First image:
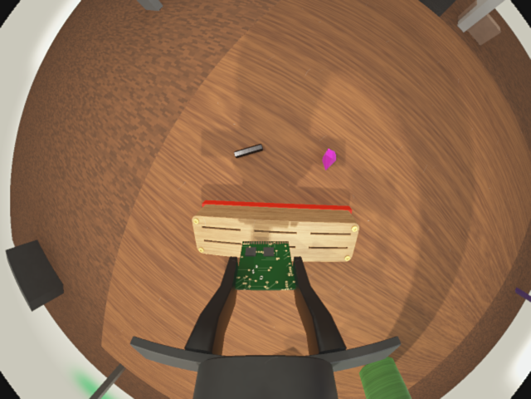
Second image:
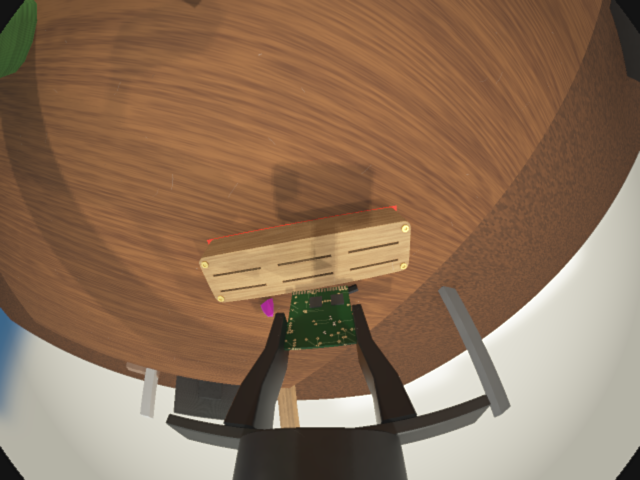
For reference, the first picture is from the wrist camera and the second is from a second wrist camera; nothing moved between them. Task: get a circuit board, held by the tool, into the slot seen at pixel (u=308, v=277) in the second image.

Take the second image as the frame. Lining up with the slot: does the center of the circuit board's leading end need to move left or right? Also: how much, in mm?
Left, 7.3 mm
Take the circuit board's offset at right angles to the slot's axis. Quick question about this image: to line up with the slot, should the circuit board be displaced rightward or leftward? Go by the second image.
It should be displaced leftward.
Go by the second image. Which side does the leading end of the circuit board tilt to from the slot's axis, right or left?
Right
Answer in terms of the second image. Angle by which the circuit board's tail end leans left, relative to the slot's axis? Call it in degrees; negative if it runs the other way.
6
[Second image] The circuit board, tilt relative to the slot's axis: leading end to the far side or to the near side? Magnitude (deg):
Far side, 4°
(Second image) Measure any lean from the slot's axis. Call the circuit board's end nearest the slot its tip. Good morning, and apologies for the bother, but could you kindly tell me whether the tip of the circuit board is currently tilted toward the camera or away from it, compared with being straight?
Away
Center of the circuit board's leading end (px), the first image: x=265, y=241
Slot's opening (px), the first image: x=275, y=232
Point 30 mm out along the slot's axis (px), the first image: x=272, y=251
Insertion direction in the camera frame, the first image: [0.10, -0.35, 0.93]
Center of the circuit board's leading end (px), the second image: x=319, y=289
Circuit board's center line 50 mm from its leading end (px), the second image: x=319, y=343
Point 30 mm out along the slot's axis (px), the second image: x=311, y=304
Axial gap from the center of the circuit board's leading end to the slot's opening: 16.5 mm
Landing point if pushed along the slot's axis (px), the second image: x=317, y=275
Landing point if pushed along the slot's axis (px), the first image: x=267, y=232
